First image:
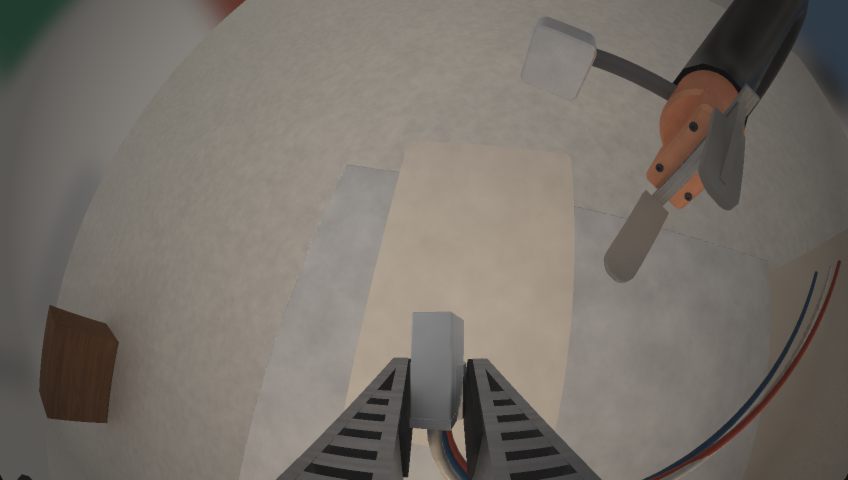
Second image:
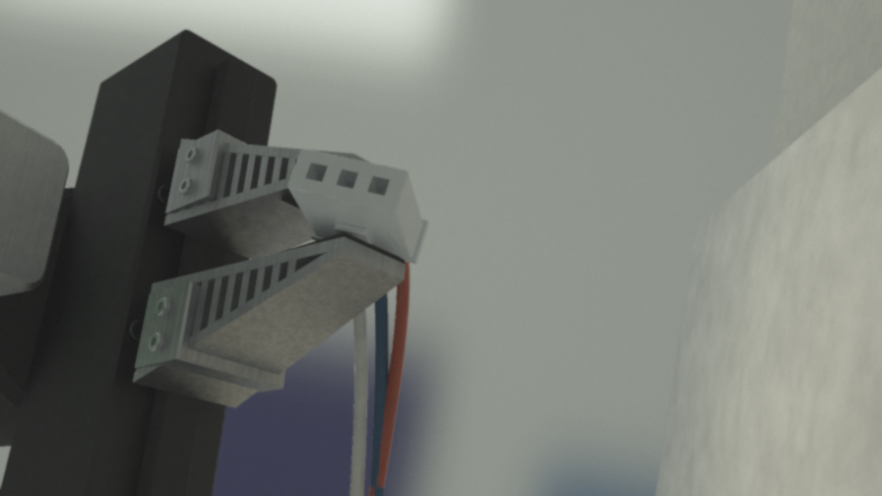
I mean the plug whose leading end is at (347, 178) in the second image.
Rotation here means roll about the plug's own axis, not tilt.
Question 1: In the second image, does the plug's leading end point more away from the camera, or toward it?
toward

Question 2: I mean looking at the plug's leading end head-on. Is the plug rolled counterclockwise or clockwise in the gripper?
clockwise

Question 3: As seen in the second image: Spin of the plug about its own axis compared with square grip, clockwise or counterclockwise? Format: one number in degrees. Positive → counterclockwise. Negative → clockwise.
-12

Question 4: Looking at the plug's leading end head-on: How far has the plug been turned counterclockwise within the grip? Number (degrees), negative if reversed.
-12

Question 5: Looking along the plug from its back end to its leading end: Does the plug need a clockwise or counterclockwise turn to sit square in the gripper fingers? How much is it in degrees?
12° clockwise
